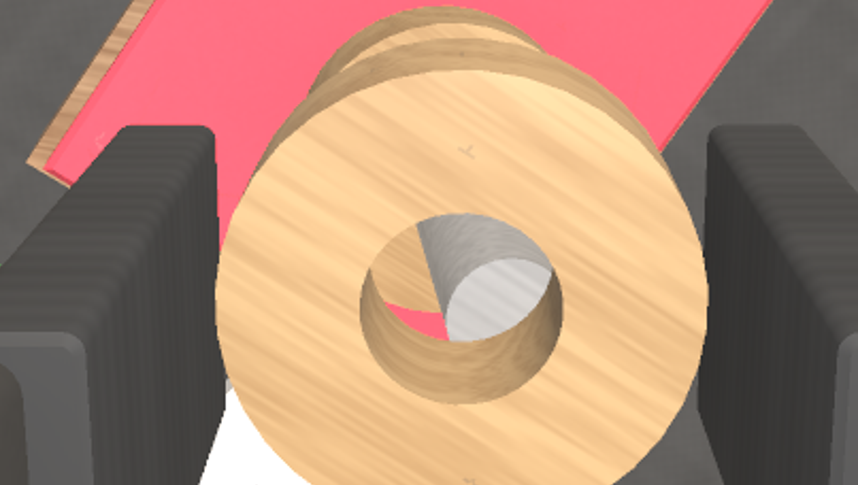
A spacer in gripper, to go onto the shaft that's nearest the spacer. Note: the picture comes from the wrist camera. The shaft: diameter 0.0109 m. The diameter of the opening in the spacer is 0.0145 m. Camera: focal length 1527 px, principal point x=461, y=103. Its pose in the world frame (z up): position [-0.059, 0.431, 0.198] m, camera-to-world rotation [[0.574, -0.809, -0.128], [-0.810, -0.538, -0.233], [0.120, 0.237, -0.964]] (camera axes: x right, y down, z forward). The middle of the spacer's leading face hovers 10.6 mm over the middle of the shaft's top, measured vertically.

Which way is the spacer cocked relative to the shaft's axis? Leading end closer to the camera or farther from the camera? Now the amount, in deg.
farther, 2.5 deg
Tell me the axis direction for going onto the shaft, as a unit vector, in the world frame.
[0.00, 0.00, -1.00]
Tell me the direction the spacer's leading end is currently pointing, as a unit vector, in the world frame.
[0.07, -0.10, -0.99]
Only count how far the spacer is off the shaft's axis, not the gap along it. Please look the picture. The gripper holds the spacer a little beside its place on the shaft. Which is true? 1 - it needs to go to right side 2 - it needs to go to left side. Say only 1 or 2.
1
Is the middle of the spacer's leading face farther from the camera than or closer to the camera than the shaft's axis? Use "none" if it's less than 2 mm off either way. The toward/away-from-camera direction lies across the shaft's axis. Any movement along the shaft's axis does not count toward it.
closer
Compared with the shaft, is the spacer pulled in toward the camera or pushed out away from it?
Pulled in
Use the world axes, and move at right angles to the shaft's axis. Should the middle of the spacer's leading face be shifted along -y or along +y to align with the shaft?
-y
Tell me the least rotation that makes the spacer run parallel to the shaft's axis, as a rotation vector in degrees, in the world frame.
[6, 4, 0]
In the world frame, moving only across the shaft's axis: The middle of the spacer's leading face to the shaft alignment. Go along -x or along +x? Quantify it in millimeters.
-x, 4.8 mm
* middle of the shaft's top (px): x=508, y=318
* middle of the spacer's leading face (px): x=461, y=255
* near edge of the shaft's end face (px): x=487, y=263
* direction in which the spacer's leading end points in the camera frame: [0.00, -0.24, 0.97]
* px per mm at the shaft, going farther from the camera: 10.7
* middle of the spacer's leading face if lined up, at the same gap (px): x=528, y=367
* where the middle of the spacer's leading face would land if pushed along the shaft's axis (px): x=446, y=213
